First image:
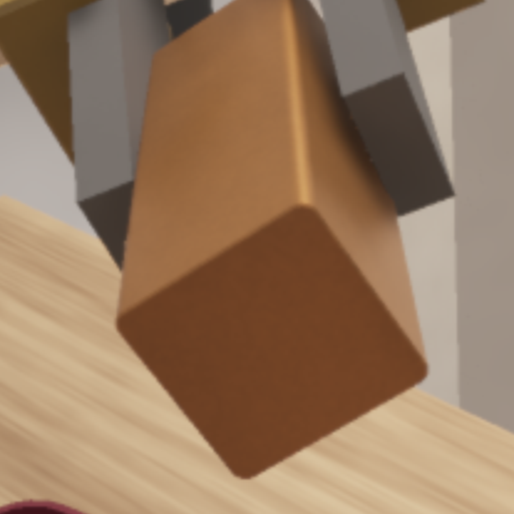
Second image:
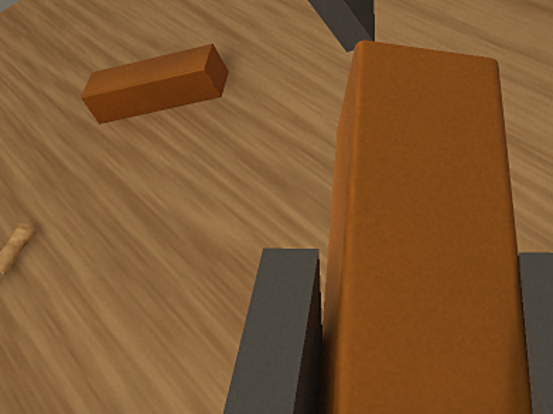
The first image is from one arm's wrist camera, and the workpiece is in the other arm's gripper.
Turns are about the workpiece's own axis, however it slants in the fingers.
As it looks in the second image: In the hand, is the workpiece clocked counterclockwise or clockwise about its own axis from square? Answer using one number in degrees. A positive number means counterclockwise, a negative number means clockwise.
-11

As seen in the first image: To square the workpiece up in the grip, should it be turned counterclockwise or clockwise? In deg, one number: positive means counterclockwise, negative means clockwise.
-11

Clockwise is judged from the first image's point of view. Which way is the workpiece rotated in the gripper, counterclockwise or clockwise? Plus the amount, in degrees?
11° counterclockwise

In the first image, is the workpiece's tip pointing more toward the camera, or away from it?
Toward

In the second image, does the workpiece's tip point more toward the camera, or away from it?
Away

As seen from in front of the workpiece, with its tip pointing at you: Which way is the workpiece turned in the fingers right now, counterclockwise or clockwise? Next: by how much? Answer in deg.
11° counterclockwise
